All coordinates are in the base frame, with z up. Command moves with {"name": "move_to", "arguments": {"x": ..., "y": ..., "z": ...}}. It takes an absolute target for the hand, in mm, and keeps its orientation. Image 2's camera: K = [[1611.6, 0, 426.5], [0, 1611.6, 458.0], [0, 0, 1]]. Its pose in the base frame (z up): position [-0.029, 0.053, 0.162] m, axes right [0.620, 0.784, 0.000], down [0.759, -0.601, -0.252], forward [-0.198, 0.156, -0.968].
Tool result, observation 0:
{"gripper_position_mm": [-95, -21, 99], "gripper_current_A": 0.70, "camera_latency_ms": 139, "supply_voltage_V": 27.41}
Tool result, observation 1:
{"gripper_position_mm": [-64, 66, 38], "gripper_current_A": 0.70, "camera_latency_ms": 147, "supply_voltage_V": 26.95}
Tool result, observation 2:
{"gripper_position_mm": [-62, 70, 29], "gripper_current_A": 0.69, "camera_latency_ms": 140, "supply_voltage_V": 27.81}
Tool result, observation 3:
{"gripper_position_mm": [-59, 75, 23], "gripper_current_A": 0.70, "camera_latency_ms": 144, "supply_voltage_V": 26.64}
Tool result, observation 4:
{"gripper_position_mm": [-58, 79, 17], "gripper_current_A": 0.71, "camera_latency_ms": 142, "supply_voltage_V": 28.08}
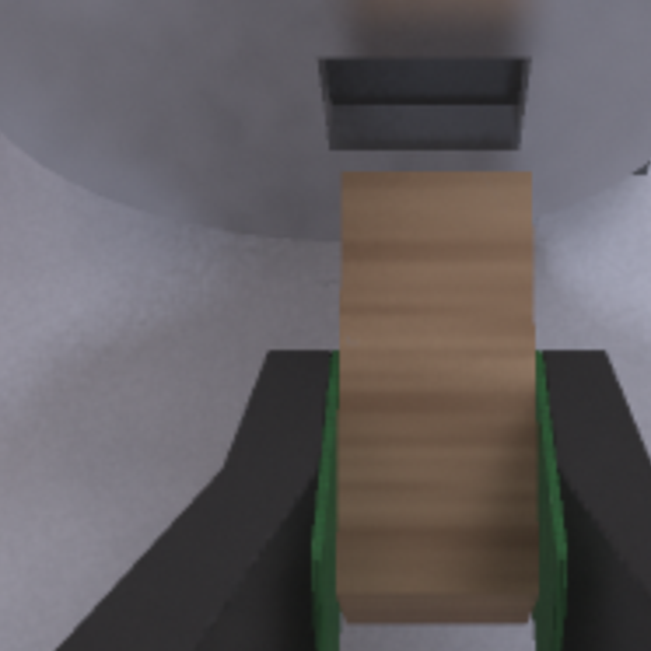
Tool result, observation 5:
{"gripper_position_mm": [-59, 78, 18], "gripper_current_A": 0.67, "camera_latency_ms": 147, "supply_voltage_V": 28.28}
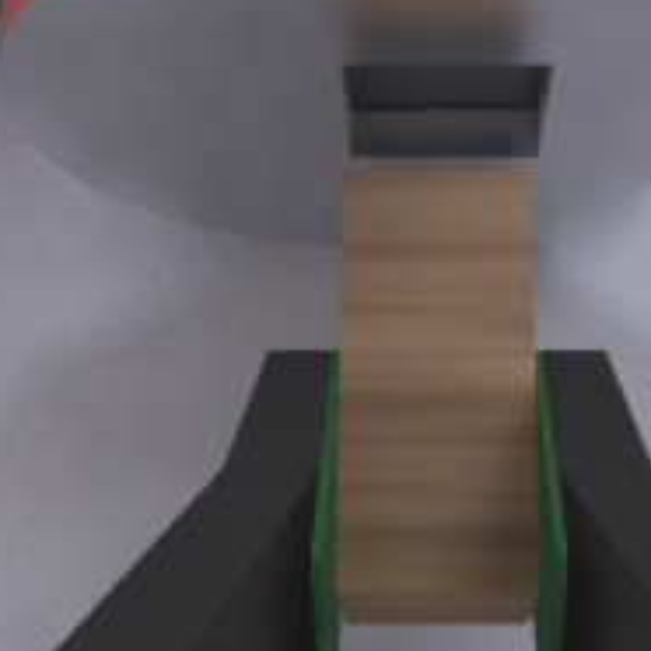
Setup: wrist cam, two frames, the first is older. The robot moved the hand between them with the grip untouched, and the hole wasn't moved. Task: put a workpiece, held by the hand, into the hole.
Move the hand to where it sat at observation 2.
{"name": "move_to", "arguments": {"x": -62, "y": 70, "z": 29}}
